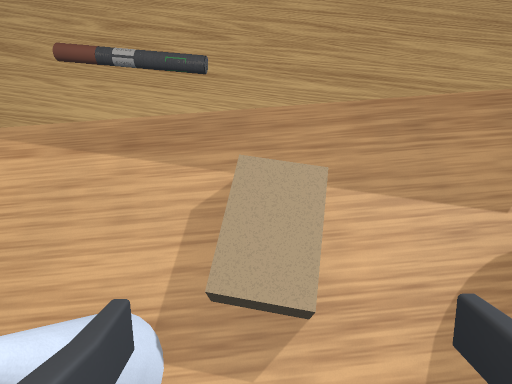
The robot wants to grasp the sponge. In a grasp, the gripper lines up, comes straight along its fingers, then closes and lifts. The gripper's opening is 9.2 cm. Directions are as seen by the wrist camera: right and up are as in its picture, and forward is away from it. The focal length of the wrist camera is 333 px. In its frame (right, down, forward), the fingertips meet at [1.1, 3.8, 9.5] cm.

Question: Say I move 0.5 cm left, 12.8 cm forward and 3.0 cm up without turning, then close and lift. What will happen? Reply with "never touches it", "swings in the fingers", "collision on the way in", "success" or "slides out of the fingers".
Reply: success
